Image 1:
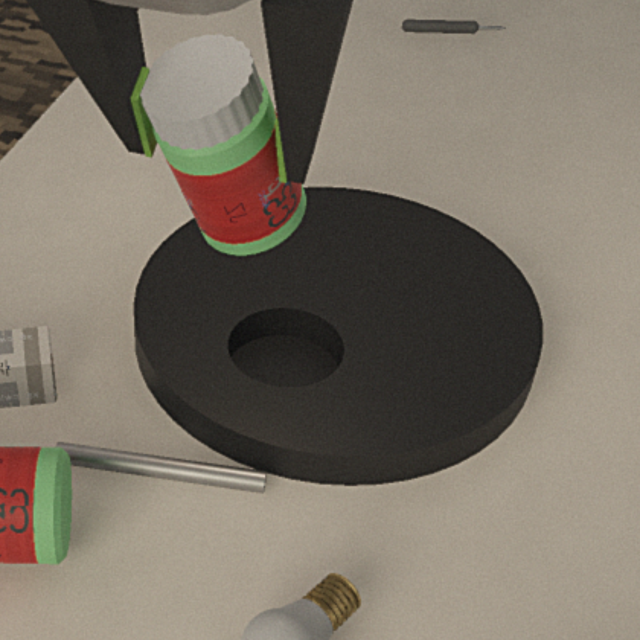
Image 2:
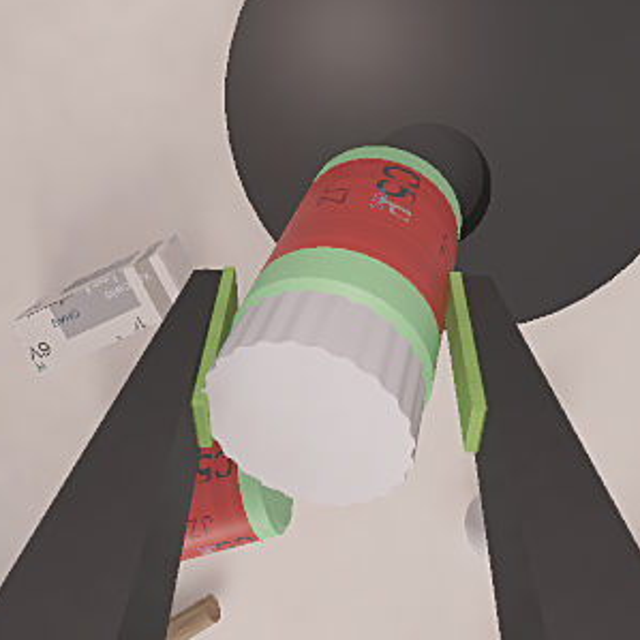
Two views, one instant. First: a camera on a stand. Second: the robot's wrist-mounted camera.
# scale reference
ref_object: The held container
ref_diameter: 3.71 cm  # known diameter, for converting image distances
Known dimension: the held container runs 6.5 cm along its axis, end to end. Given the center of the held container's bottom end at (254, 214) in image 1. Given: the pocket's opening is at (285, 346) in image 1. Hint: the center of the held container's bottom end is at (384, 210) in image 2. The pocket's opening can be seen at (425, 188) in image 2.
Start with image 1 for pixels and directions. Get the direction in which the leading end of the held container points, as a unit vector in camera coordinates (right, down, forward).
[0.34, 0.51, 0.79]
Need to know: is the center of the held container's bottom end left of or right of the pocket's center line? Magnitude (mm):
left, 14.4 mm
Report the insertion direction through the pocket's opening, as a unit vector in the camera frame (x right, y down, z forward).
[0.02, 0.70, 0.71]
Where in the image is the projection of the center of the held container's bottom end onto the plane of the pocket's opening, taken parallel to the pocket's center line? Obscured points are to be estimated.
(247, 326)
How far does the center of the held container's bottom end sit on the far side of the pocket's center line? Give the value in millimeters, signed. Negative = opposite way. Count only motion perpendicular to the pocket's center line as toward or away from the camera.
+9.7
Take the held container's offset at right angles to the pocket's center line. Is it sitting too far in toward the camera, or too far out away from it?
Too far out away from it
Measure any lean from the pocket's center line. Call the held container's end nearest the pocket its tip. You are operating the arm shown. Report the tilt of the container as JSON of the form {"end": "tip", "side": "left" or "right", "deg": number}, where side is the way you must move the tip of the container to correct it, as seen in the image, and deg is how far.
{"end": "tip", "side": "left", "deg": 17}
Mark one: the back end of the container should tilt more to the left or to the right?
right
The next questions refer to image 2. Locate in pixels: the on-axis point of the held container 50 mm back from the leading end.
(329, 359)
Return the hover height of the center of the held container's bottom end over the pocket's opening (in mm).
51.0 mm
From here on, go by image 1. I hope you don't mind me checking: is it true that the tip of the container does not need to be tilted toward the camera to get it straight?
No
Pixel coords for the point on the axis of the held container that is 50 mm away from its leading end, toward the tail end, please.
(210, 112)
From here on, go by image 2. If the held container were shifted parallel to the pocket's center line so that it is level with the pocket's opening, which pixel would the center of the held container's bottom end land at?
(376, 167)
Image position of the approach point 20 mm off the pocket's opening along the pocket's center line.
(433, 204)
